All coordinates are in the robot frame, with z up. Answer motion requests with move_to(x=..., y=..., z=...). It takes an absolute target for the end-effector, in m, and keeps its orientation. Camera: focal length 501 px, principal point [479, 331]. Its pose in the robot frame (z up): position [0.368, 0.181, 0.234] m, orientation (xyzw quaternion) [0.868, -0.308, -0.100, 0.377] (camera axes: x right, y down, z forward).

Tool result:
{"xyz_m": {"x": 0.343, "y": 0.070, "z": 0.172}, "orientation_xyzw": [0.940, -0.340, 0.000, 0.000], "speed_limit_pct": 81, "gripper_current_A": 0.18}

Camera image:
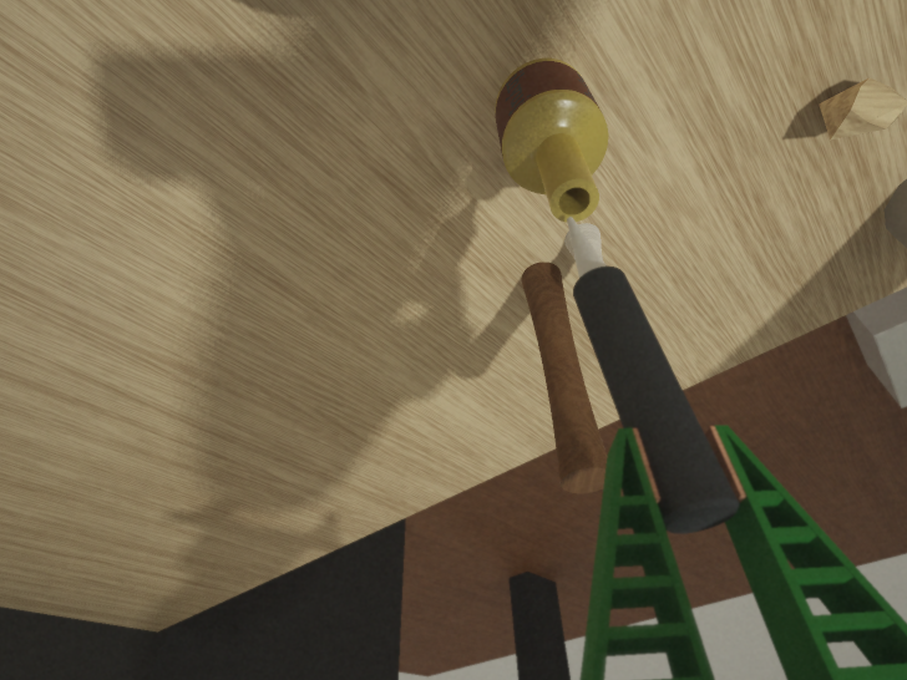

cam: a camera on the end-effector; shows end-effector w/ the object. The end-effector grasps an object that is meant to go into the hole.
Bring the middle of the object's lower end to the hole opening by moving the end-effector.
move_to(x=0.347, y=0.072, z=0.167)
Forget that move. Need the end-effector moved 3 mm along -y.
move_to(x=0.343, y=0.067, z=0.172)
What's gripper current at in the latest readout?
0.18 A
